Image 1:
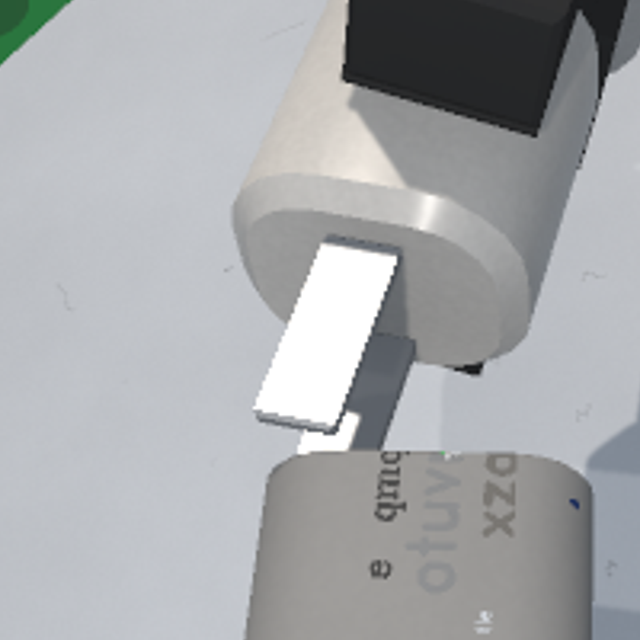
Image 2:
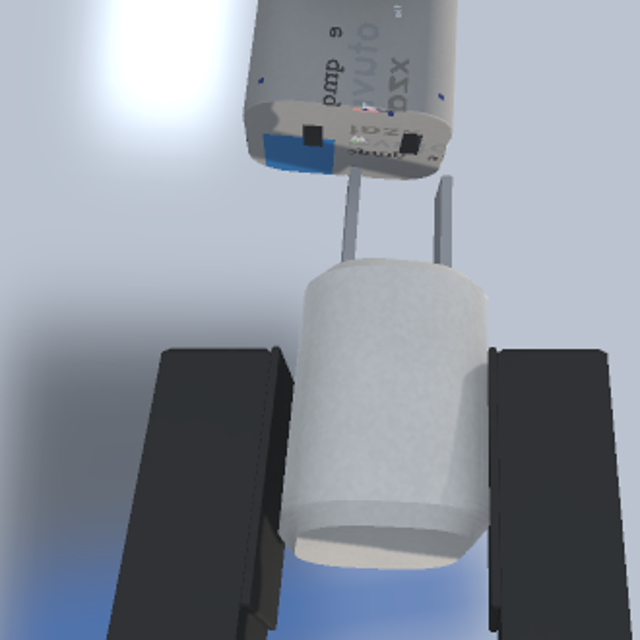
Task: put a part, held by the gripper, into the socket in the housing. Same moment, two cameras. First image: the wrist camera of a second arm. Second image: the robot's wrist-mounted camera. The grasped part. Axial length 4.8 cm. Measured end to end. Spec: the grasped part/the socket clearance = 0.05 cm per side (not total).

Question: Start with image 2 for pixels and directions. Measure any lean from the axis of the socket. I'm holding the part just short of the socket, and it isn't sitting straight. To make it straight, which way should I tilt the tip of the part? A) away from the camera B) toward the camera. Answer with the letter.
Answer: B
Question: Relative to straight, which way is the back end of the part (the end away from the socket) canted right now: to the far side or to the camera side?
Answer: Camera side
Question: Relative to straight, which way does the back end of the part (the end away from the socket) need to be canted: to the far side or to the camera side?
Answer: Far side
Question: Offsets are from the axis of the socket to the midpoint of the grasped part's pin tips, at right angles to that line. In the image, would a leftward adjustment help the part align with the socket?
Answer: Yes
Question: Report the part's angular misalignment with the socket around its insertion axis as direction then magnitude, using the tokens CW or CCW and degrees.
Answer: CW 2
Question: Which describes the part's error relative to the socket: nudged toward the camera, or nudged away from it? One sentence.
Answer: It's nudged away from the camera.
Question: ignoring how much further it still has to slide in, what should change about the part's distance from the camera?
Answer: make it closer
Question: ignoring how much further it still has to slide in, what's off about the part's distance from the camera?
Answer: it's too far
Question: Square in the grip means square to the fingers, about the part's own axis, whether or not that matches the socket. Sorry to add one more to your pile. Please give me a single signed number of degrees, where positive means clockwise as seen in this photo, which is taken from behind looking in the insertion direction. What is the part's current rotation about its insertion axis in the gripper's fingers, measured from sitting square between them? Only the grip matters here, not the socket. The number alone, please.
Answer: 11
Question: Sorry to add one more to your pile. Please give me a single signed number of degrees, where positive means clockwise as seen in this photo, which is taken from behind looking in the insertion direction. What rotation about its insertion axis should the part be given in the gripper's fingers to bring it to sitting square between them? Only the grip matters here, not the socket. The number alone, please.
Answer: -11
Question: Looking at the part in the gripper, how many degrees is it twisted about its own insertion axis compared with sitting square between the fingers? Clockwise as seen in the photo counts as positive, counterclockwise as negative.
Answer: 11°
